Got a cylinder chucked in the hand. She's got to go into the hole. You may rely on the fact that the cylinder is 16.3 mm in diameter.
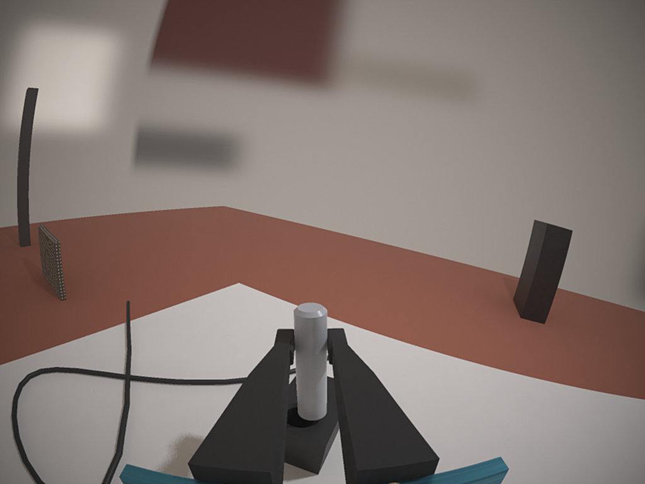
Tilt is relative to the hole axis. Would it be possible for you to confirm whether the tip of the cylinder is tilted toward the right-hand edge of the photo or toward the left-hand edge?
It is tilted toward the right-hand edge.

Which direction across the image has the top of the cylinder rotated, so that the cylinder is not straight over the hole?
Left

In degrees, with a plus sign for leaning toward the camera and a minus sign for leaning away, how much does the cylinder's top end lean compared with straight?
-2°

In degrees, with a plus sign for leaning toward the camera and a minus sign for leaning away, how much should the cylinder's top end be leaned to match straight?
+2°

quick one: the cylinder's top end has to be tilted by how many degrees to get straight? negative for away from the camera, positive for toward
+2°

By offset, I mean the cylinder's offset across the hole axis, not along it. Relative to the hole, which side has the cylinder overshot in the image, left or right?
Right

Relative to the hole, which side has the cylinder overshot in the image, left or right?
Right
